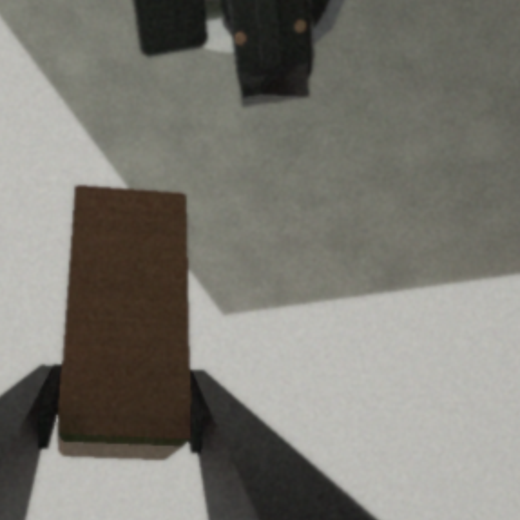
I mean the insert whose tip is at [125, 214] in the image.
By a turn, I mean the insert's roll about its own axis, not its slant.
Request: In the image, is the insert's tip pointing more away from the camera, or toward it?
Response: away
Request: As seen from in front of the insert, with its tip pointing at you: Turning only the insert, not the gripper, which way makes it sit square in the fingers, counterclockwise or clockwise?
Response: clockwise
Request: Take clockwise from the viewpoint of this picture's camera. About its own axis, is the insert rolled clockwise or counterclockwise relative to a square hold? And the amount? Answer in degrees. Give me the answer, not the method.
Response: clockwise, 4.8°
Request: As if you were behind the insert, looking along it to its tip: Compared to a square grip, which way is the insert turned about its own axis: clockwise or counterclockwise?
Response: clockwise
